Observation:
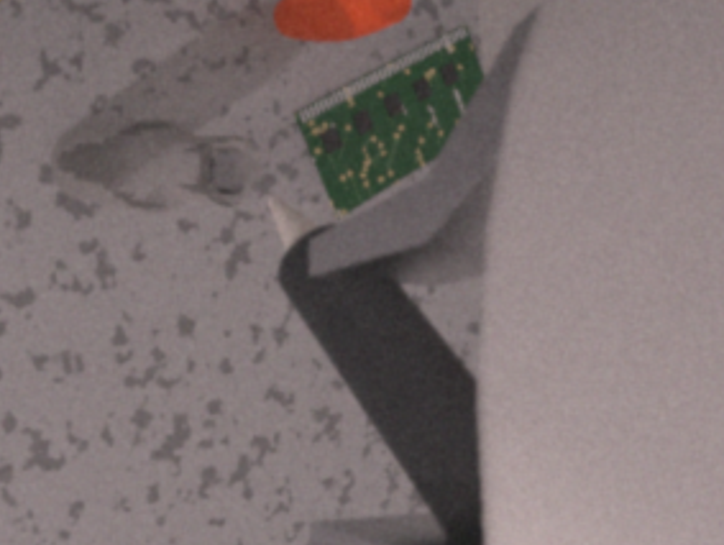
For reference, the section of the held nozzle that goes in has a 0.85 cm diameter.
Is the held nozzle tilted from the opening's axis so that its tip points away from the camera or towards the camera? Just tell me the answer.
Towards

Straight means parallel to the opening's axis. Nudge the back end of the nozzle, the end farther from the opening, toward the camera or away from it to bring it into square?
Toward the camera

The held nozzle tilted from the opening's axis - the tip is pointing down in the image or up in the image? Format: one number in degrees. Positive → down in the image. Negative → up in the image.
-28

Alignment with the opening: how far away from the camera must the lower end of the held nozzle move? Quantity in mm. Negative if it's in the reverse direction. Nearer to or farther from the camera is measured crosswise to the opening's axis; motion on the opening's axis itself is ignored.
1

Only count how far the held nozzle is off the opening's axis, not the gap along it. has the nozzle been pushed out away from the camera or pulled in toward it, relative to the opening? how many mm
pulled in toward the camera, 1 mm

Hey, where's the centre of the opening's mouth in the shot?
(231, 171)

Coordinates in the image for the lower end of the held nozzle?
(272, 199)

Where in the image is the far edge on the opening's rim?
(252, 173)

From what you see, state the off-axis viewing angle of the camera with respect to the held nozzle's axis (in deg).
42°

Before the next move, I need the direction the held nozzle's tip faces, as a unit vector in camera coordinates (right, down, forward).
[-0.42, -0.69, 0.58]

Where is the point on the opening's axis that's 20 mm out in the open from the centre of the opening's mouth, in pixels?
(285, 175)

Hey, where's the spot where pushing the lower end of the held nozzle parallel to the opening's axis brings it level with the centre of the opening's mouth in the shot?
(223, 192)

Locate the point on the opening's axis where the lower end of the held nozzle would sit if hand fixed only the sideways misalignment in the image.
(281, 175)
